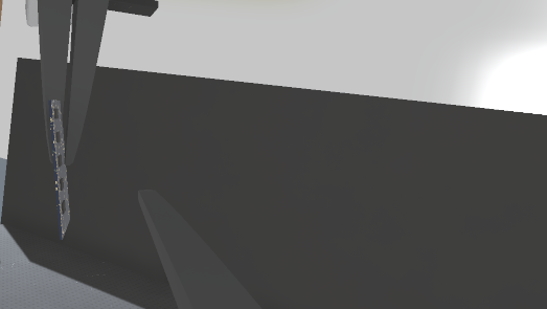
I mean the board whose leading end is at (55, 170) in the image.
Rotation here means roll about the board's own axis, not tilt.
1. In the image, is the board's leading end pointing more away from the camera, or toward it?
Toward
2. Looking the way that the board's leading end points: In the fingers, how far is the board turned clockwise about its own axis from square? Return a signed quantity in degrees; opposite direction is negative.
11.4
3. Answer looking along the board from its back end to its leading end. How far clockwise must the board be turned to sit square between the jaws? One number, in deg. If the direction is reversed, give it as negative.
-11.4
